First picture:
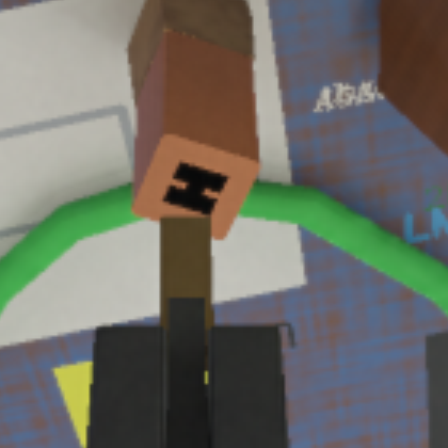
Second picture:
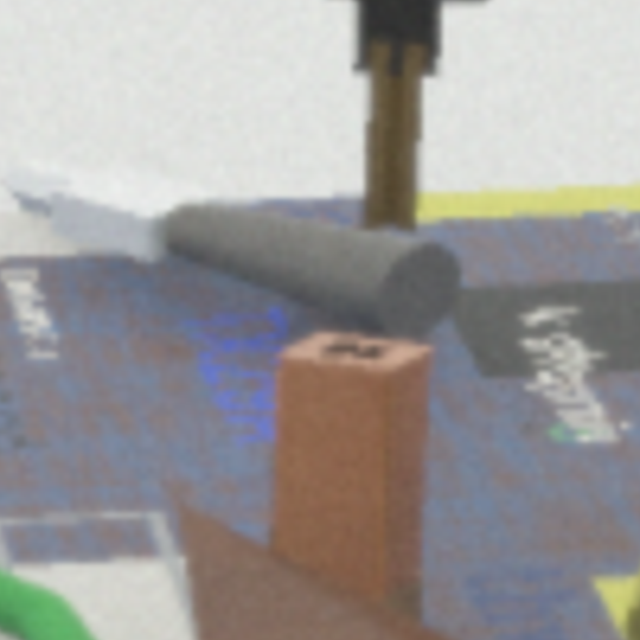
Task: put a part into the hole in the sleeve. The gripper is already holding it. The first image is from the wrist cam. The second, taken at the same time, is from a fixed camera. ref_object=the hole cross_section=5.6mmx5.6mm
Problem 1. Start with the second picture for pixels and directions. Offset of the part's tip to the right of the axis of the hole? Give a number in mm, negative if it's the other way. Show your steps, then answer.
Tip at (389, 225), hole at (354, 350)
Gap along the axis ≈ 11.3 mm
Pushed straight in, it lands at (383, 349)
Its miss has a component of 28.6 px to the right
Scale that way ≈ 11.16 px/mm
Offset = 28.6 / 11.16 = 2.6 mm
Answer: 2.6

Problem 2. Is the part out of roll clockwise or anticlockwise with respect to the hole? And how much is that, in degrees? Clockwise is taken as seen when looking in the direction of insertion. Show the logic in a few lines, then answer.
Across its tip, its midline runs from (362, 224) to (416, 227)
Matched to the hole, that would run from (363, 222) to (414, 229)
So it's rolled about 21° anticlockwise
Answer: anticlockwise, 21°

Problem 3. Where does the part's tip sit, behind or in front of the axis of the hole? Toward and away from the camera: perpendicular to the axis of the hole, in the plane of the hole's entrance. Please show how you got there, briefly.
The second picture: tip at (389, 225), hole at (354, 350)
The first picture: tip at (185, 235), hole at (195, 189)
Let g be the gap along the axis, d the offset away from the second picture's camera, and s the offset to the right in the second picture
s ≈ 2.6 mm
In the second picture it looks 11.2 mm out along the axis: 0.98 g + 0.21 d = 11.2
In the first picture it looks -1.0 mm across the axis (right is positive): -1.0 d + 0.01 s = -1.0
Solving: g = 11.2 mm, d = 1.0 mm
Answer: behind

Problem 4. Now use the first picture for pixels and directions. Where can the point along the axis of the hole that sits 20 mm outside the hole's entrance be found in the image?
(196, 313)

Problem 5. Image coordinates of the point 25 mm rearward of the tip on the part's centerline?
(187, 417)

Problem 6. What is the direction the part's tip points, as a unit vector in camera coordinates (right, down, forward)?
[-0.01, -0.72, 0.69]

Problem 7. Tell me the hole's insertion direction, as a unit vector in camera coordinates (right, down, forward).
[0.00, -0.72, 0.69]

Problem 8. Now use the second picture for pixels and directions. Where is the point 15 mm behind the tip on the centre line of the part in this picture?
(396, 59)

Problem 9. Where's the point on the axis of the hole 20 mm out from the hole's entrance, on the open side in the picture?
(364, 129)

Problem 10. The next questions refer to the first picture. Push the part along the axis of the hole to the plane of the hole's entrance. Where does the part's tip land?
(185, 169)
